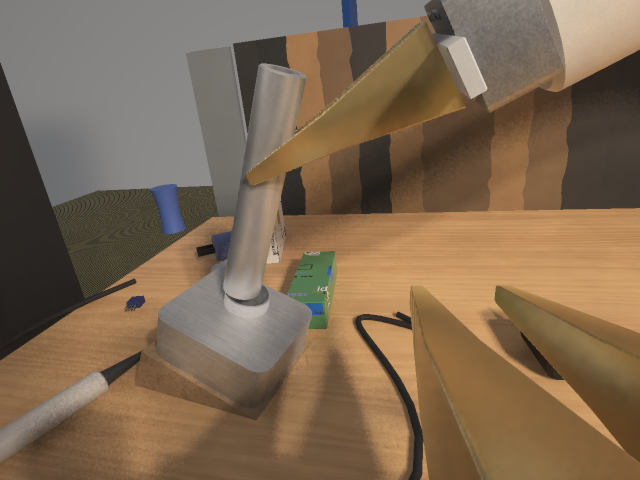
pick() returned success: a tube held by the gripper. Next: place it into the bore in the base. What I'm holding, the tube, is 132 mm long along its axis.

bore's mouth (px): [248, 292]
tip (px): [242, 287]
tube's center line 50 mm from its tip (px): [255, 219]
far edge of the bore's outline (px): [250, 280]
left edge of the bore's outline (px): [227, 289]
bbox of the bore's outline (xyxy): [227, 279, 268, 306]
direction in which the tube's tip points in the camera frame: [-0.24, 0.85, 0.47]
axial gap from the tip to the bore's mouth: 1.7 mm
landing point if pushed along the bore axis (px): [241, 289]
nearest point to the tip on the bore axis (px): [248, 290]
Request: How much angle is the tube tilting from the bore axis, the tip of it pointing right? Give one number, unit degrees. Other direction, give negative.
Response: 0
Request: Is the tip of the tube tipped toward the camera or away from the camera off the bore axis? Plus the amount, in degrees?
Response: toward, 1 degree
